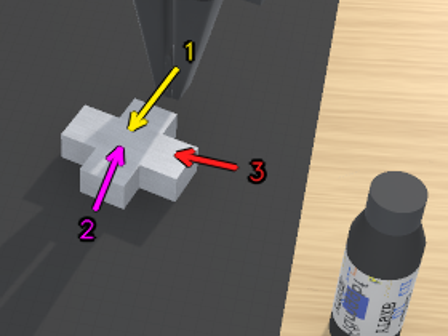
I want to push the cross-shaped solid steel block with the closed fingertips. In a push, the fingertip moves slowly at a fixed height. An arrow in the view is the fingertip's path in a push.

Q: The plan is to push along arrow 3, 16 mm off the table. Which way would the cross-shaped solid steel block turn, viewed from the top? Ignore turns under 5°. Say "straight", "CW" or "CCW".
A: straight
